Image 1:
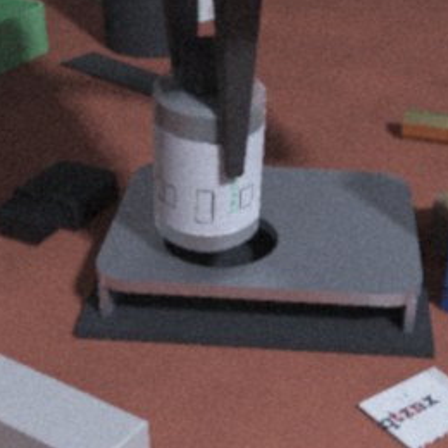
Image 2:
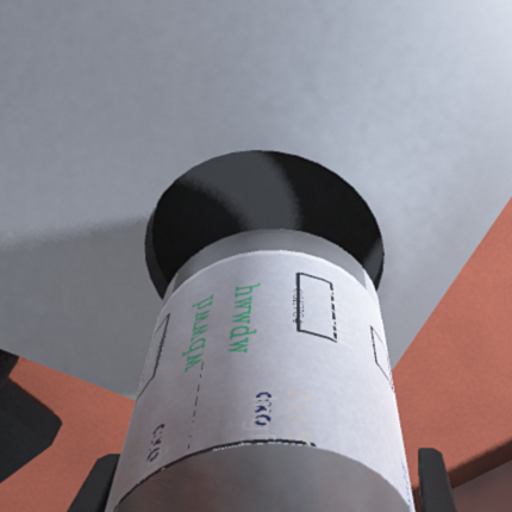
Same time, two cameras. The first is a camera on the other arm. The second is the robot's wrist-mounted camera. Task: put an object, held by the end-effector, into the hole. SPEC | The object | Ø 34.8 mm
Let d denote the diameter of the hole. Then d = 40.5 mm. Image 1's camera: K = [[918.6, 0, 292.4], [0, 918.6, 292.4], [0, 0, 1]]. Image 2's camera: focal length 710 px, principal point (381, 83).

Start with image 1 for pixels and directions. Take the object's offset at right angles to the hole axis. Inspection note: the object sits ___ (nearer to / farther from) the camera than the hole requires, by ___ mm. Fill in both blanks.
Nearer to, 3.8 mm

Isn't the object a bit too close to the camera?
Yes

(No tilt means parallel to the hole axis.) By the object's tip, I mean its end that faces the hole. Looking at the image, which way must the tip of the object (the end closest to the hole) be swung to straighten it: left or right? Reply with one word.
right

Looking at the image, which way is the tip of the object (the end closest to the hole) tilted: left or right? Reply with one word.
left

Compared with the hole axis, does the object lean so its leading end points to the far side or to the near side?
far side

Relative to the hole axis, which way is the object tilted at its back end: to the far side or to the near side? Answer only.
near side
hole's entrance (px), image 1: (220, 237)
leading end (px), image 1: (206, 224)
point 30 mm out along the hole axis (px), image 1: (220, 158)
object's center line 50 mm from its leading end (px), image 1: (209, 90)
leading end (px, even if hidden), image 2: (272, 314)
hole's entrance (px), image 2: (265, 257)
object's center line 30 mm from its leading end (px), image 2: (265, 473)
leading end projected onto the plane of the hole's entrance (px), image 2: (277, 286)
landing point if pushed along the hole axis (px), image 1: (206, 242)

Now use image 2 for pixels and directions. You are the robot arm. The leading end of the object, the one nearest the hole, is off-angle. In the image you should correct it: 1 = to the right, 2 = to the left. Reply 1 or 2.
1

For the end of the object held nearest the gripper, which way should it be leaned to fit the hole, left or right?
left

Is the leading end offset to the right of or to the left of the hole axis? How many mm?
right, 3.1 mm

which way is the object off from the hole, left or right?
right

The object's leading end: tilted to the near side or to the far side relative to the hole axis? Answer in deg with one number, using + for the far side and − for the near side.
+1

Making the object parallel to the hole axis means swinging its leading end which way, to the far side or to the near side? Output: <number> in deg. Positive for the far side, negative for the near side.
-1
